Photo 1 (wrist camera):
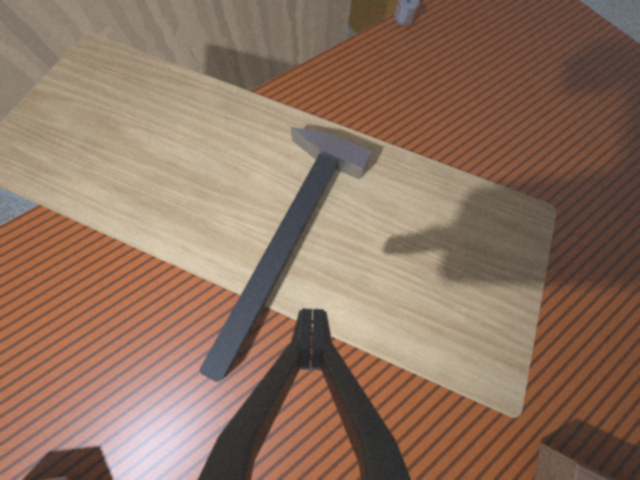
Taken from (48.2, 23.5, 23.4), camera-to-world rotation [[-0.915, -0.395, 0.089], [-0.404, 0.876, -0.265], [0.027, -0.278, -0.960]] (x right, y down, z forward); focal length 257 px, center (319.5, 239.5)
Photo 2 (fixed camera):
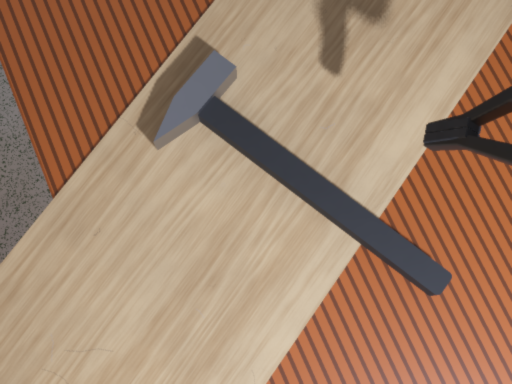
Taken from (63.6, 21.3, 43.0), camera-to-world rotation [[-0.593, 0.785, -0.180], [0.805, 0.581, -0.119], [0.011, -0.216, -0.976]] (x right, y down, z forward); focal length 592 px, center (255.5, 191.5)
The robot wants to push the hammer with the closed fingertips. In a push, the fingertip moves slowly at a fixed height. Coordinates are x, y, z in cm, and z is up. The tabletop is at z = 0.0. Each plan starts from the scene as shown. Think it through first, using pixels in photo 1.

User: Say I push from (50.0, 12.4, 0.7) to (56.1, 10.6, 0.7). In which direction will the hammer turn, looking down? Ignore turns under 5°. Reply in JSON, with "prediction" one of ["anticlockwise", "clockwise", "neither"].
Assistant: Center of mass: (327, 166)
Path: (342, 198) to (293, 160)
Looking along the push, its line passes 1.5 cm left of the center of mass.
Pushing on the left turns it clockwise.
Answer: {"prediction": "clockwise"}

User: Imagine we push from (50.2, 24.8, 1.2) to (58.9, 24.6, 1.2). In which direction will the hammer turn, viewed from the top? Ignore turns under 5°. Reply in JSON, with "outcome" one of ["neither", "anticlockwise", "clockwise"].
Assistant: Center of mass: (327, 166)
Path: (283, 319) to (193, 274)
Looking along the push, its line passes 14.7 cm left of the center of mass.
Pushing on the left turns it clockwise.
Answer: {"outcome": "clockwise"}

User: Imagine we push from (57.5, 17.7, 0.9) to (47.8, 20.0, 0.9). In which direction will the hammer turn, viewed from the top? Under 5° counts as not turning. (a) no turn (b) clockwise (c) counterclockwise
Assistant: Center of mass: (327, 166)
Path: (247, 213) to (332, 279)
Looking along the push, its line passes 8.6 cm right of the center of mass.
Pushing on the right turns it counterclockwise.
Answer: c

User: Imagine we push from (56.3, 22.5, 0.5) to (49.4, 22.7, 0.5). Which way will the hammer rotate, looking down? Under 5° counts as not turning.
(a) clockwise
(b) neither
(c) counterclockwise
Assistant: Center of mass: (327, 166)
Path: (234, 265) to (303, 299)
Looking along the push, its line passes 12.5 cm right of the center of mass.
Pushing on the right turns it counterclockwise.
Answer: c

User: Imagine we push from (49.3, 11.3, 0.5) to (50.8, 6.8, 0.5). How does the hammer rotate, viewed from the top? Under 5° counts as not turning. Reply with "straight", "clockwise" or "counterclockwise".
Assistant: Center of mass: (327, 166)
Path: (352, 191) to (355, 150)
Looking along the push, its line passes 2.7 cm right of the center of mass.
Pushing on the right turns it counterclockwise.
Answer: counterclockwise
